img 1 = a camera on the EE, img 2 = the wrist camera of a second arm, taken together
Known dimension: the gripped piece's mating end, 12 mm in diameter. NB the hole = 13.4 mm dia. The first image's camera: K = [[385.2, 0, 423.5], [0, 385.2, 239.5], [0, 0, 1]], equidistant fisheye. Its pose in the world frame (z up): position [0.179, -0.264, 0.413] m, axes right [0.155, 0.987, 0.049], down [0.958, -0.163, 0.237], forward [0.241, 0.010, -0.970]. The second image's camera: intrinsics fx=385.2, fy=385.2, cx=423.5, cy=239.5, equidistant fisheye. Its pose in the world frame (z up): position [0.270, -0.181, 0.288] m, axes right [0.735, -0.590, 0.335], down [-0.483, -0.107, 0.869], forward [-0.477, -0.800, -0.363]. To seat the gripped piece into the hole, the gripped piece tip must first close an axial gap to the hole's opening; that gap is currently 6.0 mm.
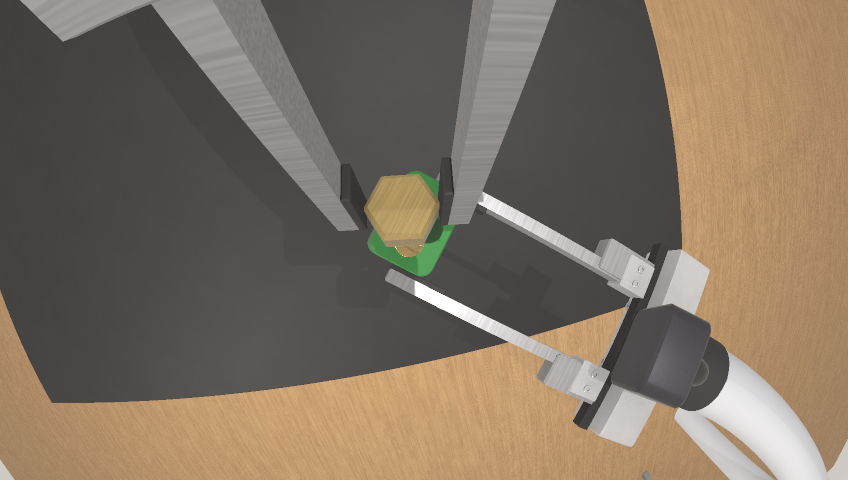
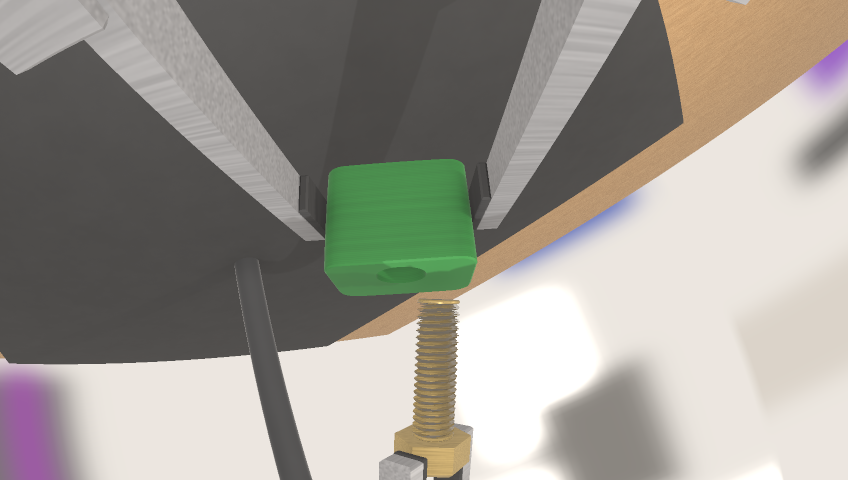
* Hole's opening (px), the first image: (427, 227)
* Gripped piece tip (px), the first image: (408, 242)
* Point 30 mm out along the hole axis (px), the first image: (446, 225)
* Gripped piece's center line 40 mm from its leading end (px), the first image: (403, 213)
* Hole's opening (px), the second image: (401, 275)
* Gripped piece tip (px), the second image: (438, 299)
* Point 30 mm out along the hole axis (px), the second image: (407, 390)
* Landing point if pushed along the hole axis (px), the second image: (437, 278)
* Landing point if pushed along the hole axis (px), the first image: (406, 242)
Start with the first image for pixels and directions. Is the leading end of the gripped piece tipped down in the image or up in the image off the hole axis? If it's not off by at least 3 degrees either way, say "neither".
Down
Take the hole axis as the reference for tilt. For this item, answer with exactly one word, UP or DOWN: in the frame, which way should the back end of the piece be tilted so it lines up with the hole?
DOWN
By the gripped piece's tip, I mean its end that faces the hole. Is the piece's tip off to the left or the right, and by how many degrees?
The right, 11°
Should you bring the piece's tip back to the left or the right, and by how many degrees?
The left, 11°
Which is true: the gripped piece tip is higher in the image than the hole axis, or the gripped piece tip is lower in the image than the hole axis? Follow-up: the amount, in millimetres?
Lower, 6 mm
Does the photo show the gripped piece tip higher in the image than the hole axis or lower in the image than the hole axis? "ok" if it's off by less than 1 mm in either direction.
Lower
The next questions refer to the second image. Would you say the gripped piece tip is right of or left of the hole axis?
Right
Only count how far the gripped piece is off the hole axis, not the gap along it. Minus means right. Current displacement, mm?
-10 mm
